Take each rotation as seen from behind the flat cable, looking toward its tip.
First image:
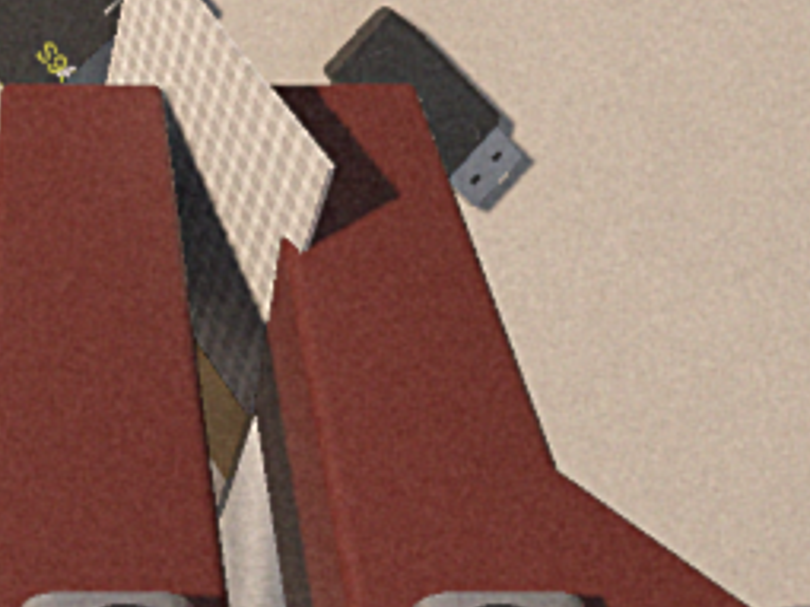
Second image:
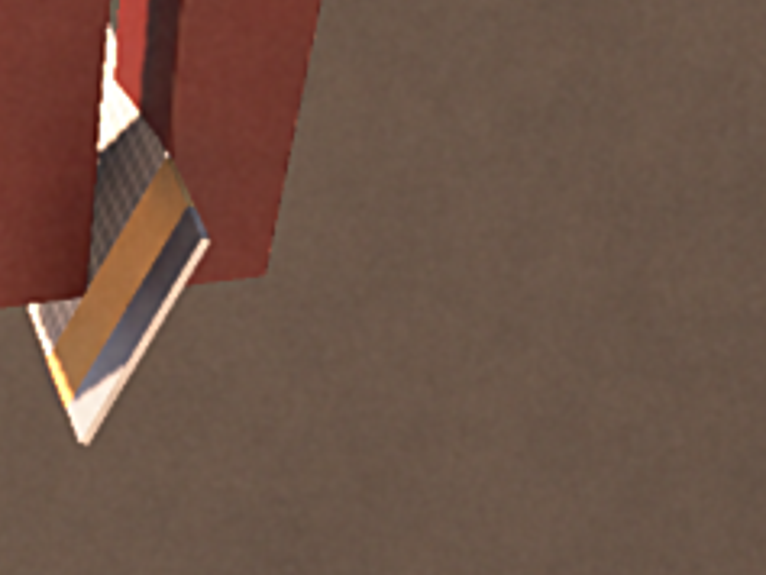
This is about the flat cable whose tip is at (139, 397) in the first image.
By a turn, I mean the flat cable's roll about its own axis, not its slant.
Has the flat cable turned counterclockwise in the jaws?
yes
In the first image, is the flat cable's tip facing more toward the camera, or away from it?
away
